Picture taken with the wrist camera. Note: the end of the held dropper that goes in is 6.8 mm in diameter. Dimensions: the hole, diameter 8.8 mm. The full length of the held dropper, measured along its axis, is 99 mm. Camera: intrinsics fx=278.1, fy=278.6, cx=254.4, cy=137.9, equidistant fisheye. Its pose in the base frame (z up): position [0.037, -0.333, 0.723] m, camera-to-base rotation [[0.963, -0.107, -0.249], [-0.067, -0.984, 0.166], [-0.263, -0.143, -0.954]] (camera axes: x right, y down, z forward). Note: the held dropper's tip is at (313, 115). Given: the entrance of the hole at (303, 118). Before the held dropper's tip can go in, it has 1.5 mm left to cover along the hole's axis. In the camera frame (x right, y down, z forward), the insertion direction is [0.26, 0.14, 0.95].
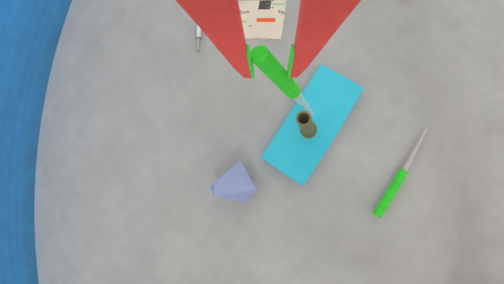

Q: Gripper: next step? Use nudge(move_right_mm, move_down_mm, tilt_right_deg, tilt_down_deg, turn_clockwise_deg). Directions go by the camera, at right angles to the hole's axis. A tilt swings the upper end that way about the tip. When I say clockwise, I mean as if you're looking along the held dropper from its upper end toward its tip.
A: nudge(-8.3, 1.9, 11, 5, 0)

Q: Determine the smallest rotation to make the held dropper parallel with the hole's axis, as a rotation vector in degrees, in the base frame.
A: [6, 11, 0]

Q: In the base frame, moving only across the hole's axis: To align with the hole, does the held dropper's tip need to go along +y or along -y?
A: -y

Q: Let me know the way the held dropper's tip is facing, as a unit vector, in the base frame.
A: [0.19, -0.10, -0.98]

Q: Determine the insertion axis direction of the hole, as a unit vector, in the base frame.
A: [0.00, 0.00, -1.00]

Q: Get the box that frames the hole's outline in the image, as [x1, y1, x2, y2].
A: [298, 112, 309, 123]

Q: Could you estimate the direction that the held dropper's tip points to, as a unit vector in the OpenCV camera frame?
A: [0.45, 0.22, 0.87]

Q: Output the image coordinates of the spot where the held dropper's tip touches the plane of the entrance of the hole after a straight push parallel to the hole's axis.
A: (314, 115)
